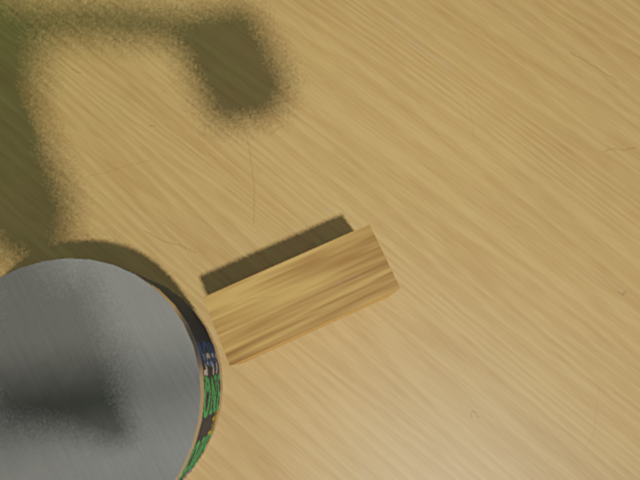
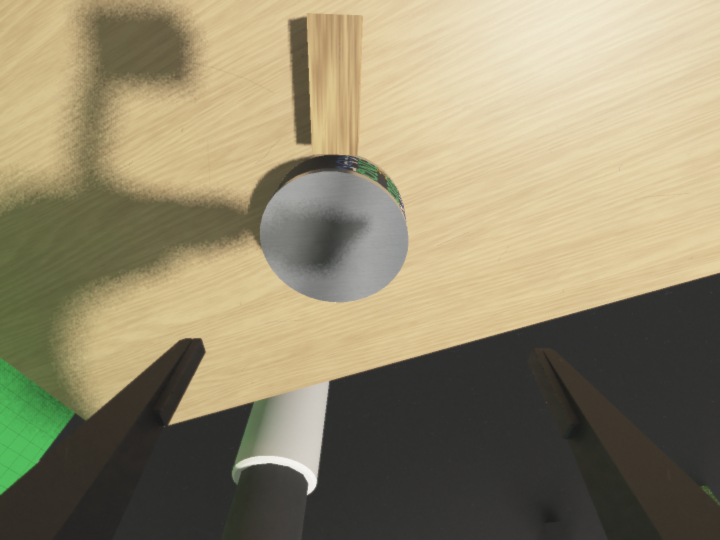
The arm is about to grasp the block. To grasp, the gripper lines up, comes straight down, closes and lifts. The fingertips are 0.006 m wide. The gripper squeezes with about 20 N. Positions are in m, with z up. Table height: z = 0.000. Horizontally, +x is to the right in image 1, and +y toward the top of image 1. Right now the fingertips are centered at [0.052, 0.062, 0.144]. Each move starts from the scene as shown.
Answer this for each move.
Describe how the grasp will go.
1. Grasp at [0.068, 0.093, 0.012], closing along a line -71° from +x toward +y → It's held firmly, and lifts cleanly.
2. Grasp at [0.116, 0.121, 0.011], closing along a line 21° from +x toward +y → A finger hits the block on the way in.
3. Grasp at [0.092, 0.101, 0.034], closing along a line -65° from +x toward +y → The fingers miss it, and close on air.
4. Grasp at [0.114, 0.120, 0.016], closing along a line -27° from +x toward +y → A finger catches its edge, and pushes it aside.
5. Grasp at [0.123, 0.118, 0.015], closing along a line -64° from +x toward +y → The fingers miss it, and close on air.
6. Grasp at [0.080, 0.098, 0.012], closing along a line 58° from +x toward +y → A finger hits the can on the way in.
